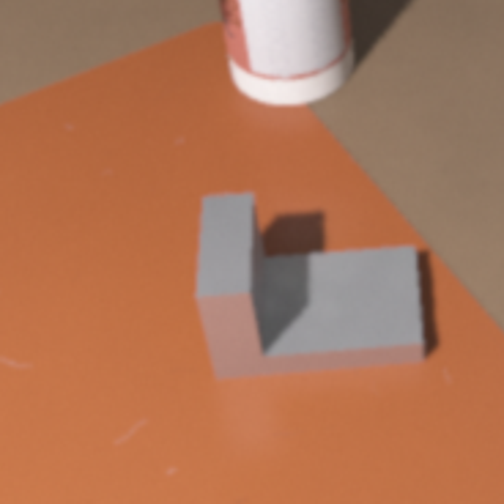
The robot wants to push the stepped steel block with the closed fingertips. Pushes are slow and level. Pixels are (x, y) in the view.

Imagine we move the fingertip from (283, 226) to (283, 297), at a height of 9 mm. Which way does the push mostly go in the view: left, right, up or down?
down

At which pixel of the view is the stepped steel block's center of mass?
(281, 295)

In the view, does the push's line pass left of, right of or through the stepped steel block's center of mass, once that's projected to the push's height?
Through it

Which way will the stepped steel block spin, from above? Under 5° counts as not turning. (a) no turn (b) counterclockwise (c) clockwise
a
